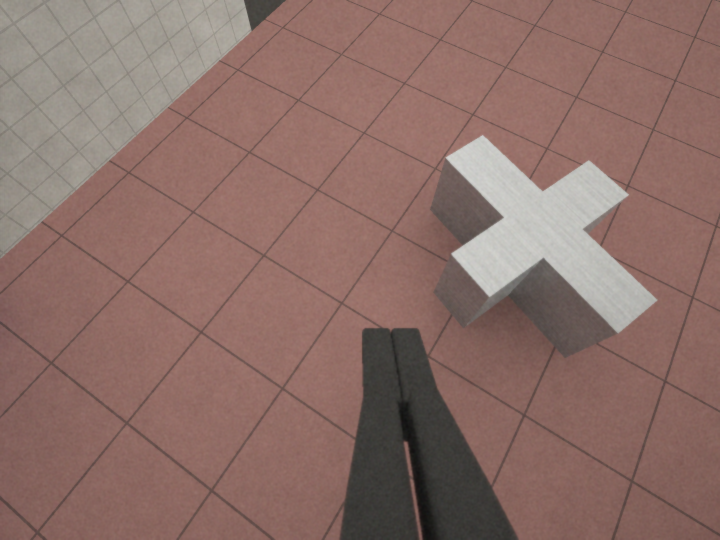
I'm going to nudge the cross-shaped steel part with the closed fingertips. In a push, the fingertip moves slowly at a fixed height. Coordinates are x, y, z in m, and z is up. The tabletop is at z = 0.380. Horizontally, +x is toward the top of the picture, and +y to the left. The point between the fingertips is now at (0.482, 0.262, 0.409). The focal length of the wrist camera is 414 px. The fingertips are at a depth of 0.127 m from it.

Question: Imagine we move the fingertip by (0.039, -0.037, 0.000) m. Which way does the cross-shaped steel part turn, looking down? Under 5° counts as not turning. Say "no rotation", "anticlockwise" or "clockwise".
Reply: clockwise

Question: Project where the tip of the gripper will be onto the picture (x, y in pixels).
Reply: (493, 232)

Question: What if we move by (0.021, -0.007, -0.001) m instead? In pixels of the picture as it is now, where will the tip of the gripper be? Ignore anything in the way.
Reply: (410, 283)

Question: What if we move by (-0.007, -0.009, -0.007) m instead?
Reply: (416, 371)

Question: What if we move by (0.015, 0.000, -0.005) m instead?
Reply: (387, 305)

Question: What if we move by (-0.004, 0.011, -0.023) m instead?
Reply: (355, 370)

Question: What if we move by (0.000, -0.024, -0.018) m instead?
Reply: (455, 357)
